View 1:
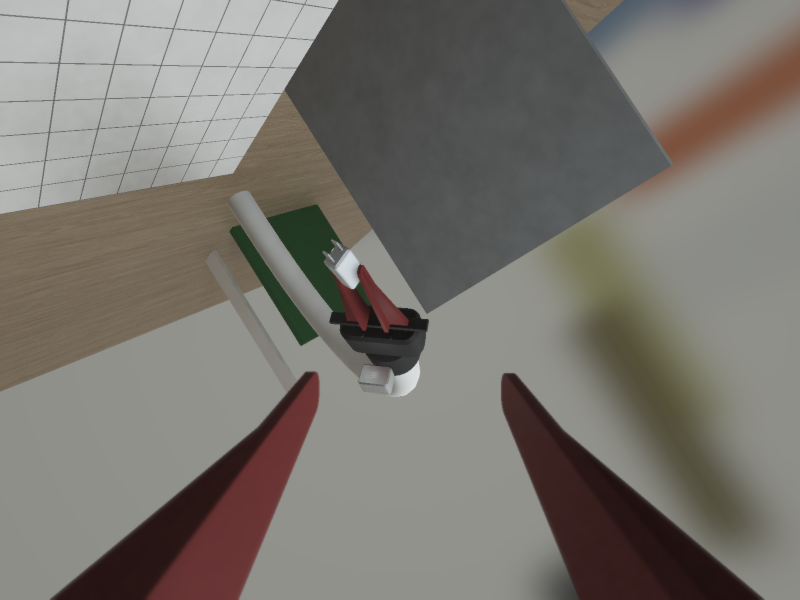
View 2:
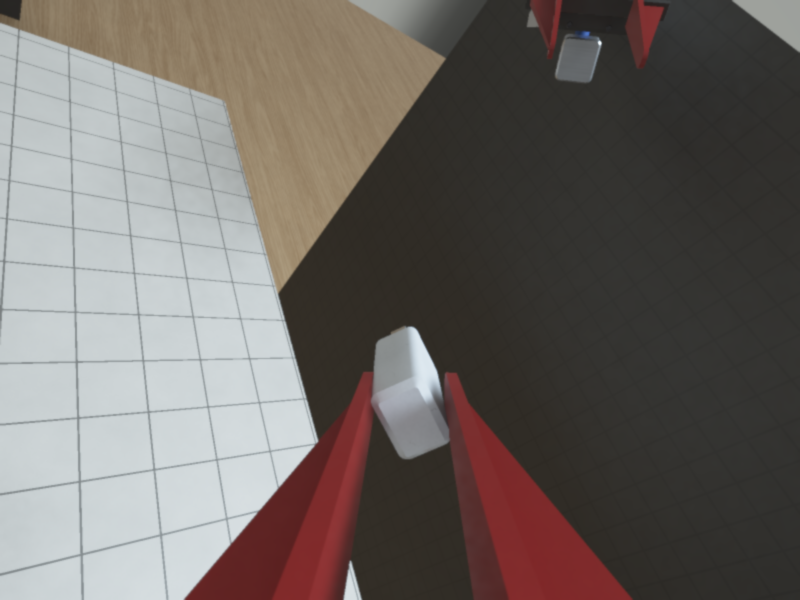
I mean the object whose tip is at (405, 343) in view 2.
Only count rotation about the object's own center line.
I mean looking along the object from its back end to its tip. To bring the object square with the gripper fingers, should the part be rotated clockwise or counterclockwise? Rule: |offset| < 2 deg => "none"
clockwise
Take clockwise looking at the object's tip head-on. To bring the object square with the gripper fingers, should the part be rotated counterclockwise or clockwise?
counterclockwise
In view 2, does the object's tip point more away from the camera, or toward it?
away
